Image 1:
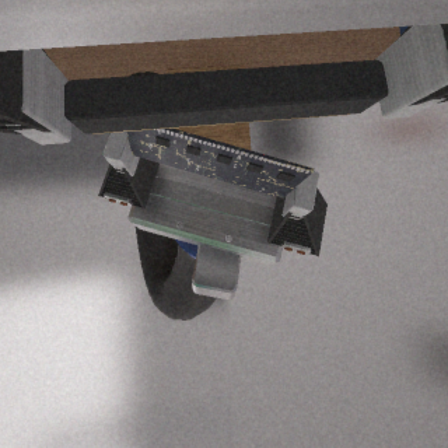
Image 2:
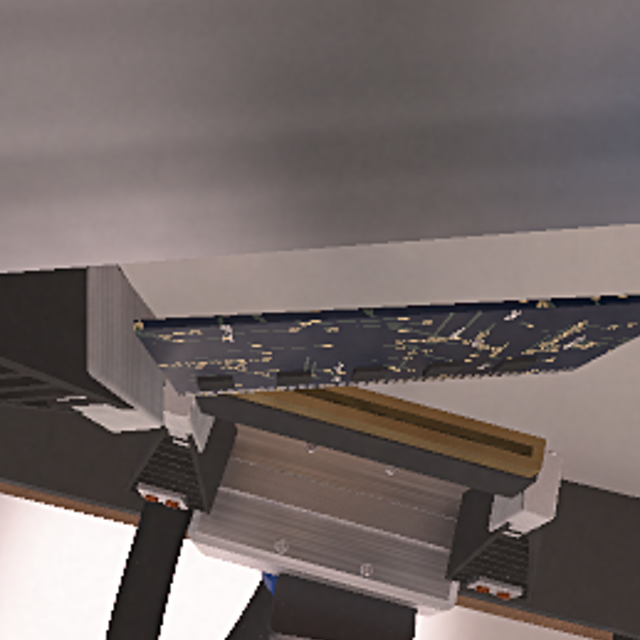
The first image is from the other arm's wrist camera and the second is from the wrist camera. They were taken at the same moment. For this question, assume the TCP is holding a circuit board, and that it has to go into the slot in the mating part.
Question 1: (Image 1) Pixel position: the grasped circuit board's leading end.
(218, 142)

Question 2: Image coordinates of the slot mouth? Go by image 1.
(222, 111)

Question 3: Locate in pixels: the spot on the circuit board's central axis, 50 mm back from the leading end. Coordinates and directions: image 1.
(207, 175)

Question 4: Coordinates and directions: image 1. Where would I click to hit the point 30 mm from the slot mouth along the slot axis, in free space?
(217, 130)

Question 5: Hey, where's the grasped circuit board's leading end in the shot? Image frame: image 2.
(382, 380)

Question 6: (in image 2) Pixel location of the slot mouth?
(371, 407)

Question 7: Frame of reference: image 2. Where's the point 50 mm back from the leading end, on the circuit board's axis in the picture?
(434, 310)

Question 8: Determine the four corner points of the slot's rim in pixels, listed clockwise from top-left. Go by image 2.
(215, 358), (531, 446), (529, 457), (211, 369)

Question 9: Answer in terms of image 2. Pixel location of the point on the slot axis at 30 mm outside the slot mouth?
(387, 362)

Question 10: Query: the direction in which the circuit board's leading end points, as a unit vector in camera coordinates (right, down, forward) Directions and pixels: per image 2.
[-0.12, 0.20, 0.97]

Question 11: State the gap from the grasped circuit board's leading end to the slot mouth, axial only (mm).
31.7 mm

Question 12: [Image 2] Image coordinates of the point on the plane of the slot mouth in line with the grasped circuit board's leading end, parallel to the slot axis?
(366, 425)

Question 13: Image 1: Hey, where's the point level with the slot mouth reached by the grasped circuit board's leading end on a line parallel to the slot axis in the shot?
(224, 125)

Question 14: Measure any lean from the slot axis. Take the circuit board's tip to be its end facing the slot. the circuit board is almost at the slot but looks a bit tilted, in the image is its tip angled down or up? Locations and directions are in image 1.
its tip is angled up.

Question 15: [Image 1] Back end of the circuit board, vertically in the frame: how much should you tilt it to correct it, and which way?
9°, up

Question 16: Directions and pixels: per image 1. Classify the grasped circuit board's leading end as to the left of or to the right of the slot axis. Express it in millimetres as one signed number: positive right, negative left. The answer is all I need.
0.5

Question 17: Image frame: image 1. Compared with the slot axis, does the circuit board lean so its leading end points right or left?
Right

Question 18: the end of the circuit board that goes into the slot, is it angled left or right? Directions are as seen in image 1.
right

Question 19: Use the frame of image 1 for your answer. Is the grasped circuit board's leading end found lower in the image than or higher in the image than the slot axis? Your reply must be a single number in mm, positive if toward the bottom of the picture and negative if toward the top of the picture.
4.8

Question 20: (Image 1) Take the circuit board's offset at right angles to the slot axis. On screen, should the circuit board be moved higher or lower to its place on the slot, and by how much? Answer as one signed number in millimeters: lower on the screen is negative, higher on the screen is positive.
+4.8 mm

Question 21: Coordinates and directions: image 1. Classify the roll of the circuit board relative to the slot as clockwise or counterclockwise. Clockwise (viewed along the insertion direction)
Counterclockwise

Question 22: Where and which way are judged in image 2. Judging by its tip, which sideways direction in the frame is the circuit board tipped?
Left

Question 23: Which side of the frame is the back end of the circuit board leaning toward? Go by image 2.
Right
